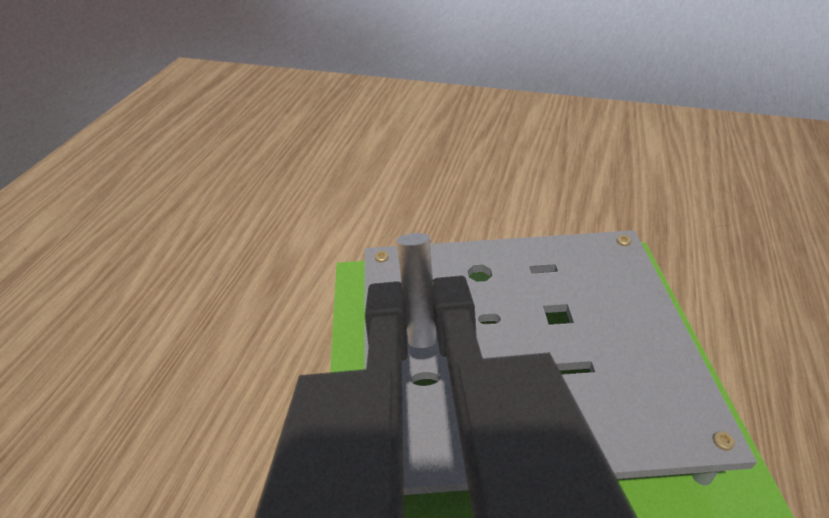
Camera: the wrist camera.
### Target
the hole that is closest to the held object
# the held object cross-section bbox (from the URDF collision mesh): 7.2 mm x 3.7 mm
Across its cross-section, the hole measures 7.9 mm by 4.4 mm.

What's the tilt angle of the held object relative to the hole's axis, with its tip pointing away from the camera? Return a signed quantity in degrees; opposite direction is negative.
3
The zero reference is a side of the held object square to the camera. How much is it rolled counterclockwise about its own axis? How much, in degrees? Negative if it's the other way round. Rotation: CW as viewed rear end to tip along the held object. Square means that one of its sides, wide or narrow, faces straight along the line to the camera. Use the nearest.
0
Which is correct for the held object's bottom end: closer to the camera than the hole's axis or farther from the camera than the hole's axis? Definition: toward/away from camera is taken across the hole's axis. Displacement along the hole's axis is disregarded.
farther
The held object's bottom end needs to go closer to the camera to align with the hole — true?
yes
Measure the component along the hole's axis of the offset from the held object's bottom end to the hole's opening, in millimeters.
12 mm
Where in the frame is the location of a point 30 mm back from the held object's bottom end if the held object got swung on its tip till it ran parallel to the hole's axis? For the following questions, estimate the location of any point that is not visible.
(419, 255)
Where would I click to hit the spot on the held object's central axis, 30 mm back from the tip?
(415, 260)
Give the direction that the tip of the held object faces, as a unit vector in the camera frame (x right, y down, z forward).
[0.06, 0.70, 0.71]
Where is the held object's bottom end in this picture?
(422, 342)
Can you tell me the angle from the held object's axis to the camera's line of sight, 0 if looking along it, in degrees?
37 deg
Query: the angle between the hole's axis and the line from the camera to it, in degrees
36 deg
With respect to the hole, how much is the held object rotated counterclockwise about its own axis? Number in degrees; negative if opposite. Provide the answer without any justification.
0
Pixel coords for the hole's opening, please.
(425, 378)
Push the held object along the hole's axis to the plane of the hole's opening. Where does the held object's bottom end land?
(423, 369)
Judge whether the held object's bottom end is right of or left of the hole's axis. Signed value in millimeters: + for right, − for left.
0
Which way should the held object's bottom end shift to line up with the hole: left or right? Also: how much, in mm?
0 mm
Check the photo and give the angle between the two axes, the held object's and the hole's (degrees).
3 deg
